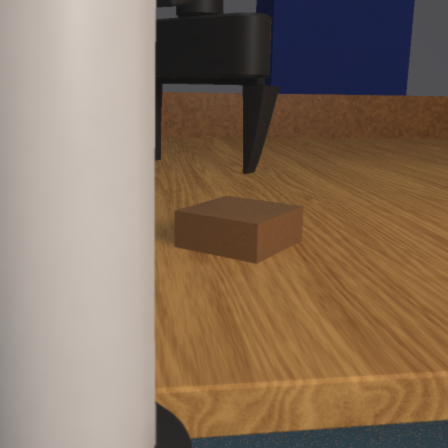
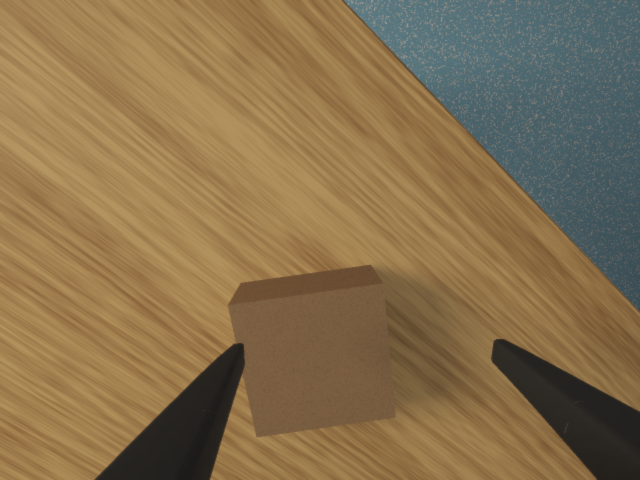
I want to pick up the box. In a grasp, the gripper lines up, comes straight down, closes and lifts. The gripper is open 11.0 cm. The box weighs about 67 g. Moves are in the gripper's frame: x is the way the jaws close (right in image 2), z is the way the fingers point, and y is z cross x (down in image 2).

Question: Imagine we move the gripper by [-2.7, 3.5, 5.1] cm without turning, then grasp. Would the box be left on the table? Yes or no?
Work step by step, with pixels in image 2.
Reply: Open fingertips: [220, 357] and [396, 354]
Their height above the table: 2.3 cm
Way in: clear.
The fingers overlap it by 1.1 cm from their tips.
Width at the pads: 8.8 cm
Once gripped, the pads press on it about 5° from head-on.
Weight: about 67 g
Center of mass: [315, 348], 0.2 cm horizontally from the middle of where it's gripped
The pads can hold that.
Answer: No

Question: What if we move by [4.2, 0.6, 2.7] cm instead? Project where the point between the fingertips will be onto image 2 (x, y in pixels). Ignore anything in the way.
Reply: [437, 331]

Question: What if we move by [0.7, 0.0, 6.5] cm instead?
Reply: [362, 294]
